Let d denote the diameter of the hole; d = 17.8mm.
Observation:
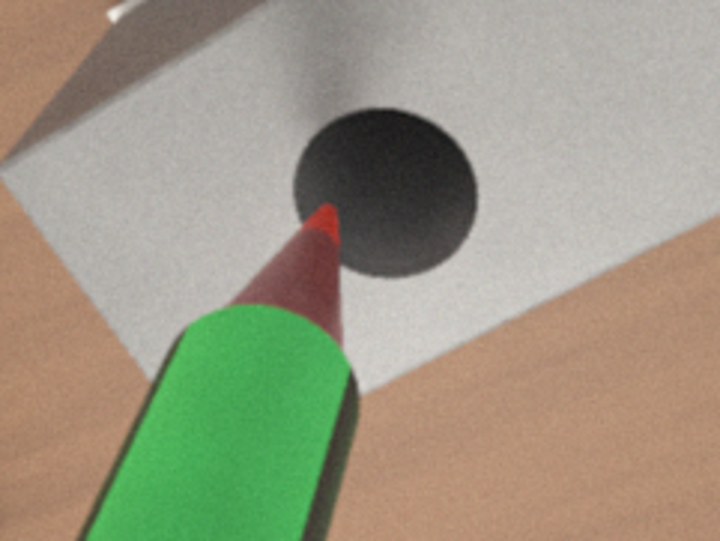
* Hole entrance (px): [384, 194]
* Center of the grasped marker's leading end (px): [328, 212]
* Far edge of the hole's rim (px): [357, 273]
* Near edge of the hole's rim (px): [413, 112]
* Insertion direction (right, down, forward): [0.19, -0.39, 0.90]
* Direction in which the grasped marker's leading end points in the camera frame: [0.19, -0.39, 0.90]
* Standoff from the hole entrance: 3 mm
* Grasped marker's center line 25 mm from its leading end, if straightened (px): [282, 333]
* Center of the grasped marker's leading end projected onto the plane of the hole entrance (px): [332, 199]
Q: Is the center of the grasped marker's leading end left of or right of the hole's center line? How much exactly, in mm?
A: 5 mm left
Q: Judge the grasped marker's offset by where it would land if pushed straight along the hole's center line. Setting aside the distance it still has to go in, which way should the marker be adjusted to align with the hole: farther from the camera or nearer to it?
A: Nearer
